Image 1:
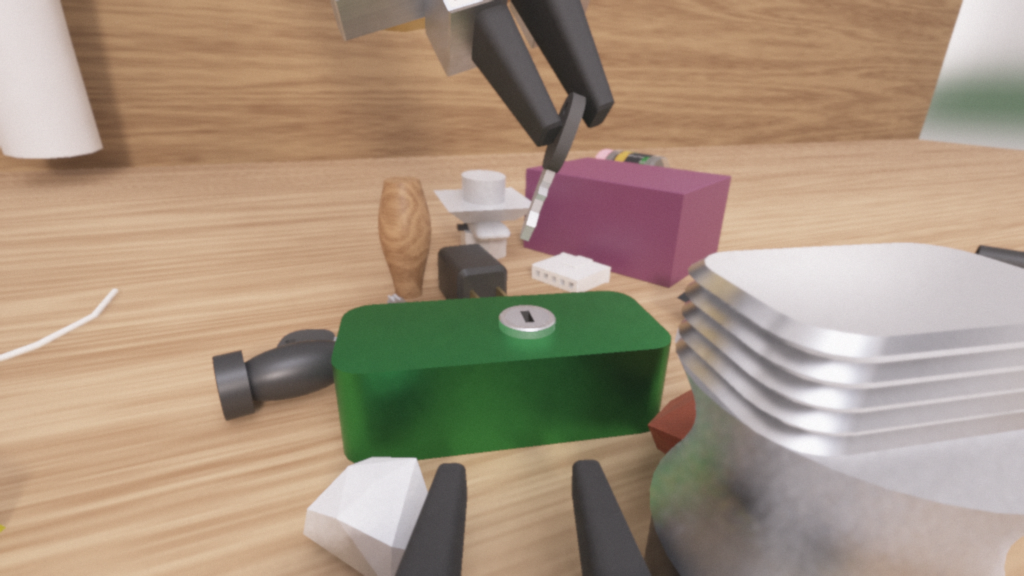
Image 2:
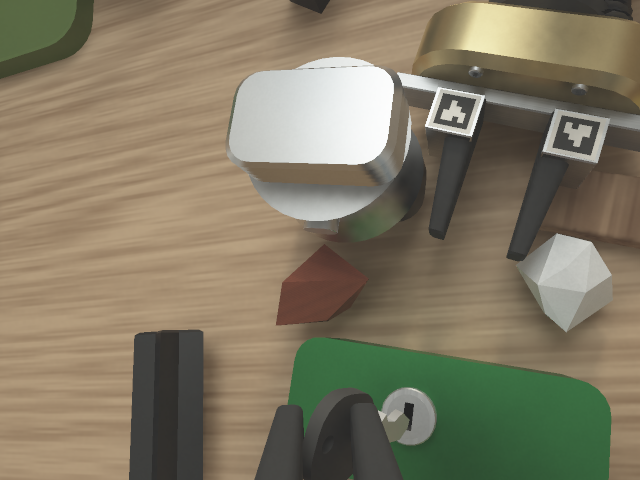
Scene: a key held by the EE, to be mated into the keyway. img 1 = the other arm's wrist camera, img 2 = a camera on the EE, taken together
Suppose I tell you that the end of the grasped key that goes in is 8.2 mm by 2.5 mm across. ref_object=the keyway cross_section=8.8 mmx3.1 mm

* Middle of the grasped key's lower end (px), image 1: (524, 238)
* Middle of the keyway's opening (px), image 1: (527, 316)
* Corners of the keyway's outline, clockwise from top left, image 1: (519, 311), (528, 310), (535, 322), (525, 322)
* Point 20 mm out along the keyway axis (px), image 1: (529, 258)
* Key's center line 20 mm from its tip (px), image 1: (547, 174)
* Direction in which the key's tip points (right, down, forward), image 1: [-0.34, 0.90, 0.27]
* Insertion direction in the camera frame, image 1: [-0.02, 0.92, 0.39]
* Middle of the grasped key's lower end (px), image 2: (404, 422)
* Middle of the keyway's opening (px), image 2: (408, 416)
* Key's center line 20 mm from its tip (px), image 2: (366, 430)
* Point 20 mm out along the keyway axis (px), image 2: (398, 425)
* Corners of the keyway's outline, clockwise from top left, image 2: (404, 402), (414, 404), (411, 431), (401, 429)
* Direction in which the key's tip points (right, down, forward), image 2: [0.61, 0.19, 0.77]
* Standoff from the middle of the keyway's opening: 27.3 mm
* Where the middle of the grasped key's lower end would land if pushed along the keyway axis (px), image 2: (416, 409)
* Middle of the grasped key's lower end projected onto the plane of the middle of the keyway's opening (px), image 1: (521, 320)
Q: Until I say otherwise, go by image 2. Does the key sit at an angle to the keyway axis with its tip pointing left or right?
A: Right
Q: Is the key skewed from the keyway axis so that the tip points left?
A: No
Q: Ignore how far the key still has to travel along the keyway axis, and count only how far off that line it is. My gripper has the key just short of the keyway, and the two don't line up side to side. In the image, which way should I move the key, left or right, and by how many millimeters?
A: Left, 3.0 mm
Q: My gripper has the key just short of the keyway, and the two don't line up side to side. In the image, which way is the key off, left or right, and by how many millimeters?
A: Right, 3.0 mm
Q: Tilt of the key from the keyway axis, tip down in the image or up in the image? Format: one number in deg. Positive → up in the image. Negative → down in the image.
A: -1
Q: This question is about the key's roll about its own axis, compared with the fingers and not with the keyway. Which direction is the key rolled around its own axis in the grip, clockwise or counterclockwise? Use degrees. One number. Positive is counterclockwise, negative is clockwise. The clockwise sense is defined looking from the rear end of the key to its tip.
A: -21
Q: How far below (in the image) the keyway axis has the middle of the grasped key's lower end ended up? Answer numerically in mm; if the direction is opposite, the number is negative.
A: -2.2
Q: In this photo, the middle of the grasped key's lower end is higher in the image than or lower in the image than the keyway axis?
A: Higher
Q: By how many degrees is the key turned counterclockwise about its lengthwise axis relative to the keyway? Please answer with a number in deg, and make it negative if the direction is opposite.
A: -9
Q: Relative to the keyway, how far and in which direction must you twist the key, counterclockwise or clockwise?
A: Twist it 9° counterclockwise.
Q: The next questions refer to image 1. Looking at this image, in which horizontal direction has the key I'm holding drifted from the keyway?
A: To the left.
